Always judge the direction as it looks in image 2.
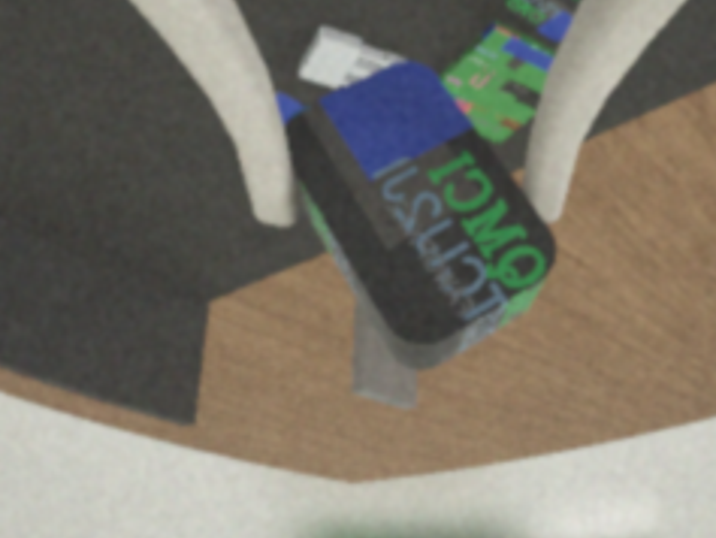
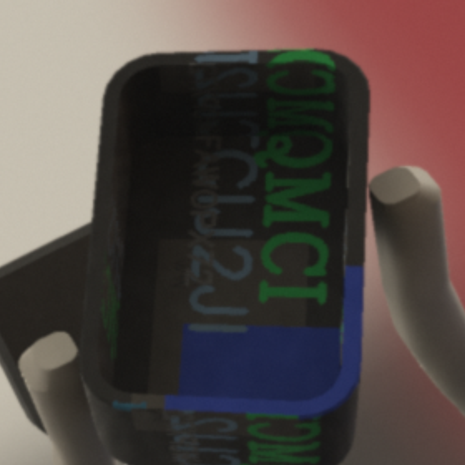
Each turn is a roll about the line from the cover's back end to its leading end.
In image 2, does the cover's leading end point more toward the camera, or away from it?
Toward
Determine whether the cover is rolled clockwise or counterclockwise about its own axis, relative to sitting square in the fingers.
Clockwise
